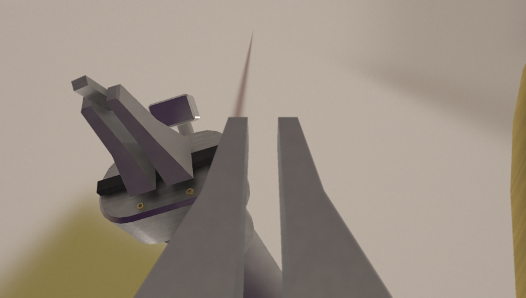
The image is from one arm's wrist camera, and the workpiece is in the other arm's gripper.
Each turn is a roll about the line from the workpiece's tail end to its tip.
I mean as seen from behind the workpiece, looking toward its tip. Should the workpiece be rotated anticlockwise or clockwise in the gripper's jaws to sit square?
anticlockwise
